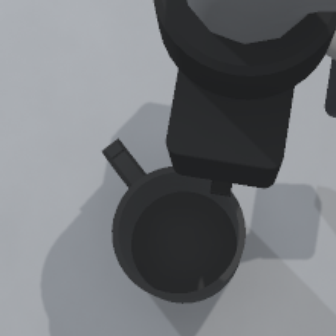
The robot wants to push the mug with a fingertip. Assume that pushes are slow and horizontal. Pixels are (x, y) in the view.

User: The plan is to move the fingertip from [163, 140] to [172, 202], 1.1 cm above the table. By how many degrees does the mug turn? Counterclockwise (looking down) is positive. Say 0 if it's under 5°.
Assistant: 0
